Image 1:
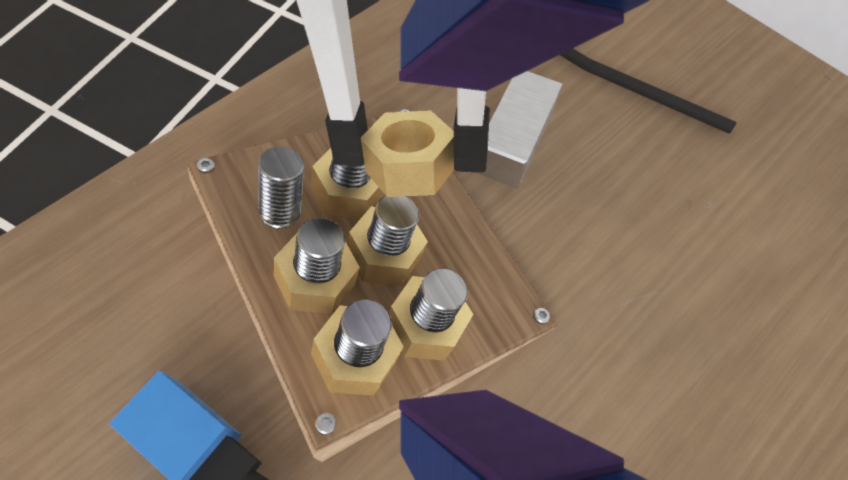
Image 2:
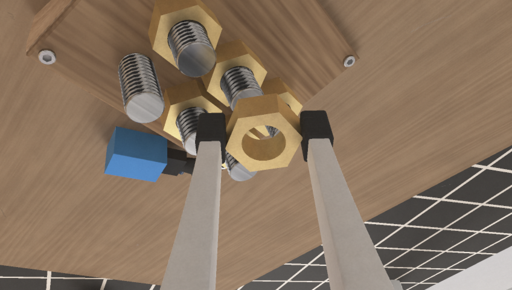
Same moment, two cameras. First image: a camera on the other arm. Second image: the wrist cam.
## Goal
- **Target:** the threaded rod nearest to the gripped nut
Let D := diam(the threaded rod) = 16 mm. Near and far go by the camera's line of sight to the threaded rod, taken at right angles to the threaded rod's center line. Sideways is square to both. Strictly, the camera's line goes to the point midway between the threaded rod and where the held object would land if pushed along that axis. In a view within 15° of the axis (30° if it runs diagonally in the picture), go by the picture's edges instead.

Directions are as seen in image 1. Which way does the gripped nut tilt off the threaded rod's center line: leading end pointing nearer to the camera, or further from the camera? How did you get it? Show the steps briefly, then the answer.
Leading end at [410, 169]
10 mm back along its center line: [408, 145]
If it were straight, that would be at [417, 149]
The difference has a component of 2.3 px further from the camera
At about 2.34 px/mm, that's 2.3 / 2.34 = 1.0 mm
Its back end leans asin(1.0 / 10) = 6° that way, so its leading end points nearer to the camera
Answer: Nearer
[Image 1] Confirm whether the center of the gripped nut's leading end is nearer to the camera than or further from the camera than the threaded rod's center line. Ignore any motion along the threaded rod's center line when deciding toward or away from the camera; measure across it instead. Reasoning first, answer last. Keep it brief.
Image 1: leading end at [410, 169], threaded rod at [397, 210]
Image 2: leading end at [262, 123], threaded rod at [248, 103]
Let g be the gap along the axis, d the offset away from image 1's camera, and s the offset to the right in image 1
s ≈ -0.3 mm
In image 1 it looks 14.0 mm out along the axis: 0.61 g + 0.8 d = 14.0
In image 2 it looks 9.5 mm out along the axis: 0.67 g - 0.67 d + 0.32 s = 9.5
Solving: g = 18.1 mm, d = 3.7 mm
Answer: Further
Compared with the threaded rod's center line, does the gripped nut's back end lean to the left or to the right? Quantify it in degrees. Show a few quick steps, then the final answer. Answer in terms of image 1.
Leading end at [410, 169]
10 mm back along its center line: [408, 145]
If it were straight, that would be at [417, 149]
The difference has a component of 9.6 px to the left
At about 3.22 px/mm, that's 9.6 / 3.22 = 3.0 mm
Its back end leans asin(3.0 / 10) = 17° that way, so its leading end points to the right
Answer: 17° left
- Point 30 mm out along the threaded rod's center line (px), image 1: [416, 154]
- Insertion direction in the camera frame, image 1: [-0.23, 0.53, 0.81]
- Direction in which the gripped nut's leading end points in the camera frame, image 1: [0.04, 0.68, 0.73]
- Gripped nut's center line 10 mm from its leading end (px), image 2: [263, 137]
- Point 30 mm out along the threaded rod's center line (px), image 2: [272, 150]
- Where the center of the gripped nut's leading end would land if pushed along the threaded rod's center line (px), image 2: [248, 96]
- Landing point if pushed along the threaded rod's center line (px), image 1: [399, 202]
